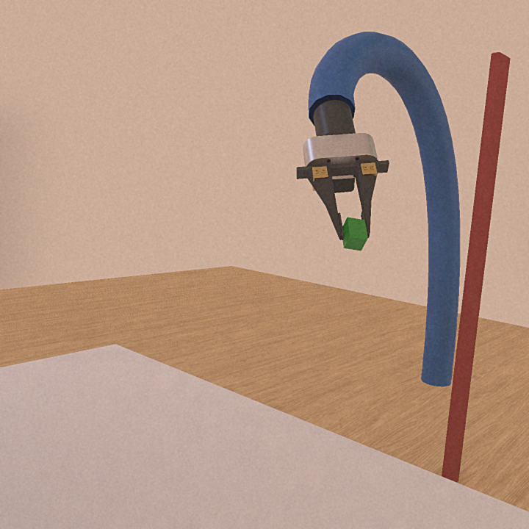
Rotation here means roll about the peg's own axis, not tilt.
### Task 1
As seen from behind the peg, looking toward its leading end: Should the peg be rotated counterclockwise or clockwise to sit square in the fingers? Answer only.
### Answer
clockwise

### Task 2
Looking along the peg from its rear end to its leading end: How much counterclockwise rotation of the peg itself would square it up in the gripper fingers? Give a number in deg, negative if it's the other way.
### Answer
-16

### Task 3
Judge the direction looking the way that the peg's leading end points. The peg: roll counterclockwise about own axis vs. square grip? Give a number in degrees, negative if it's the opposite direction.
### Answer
16
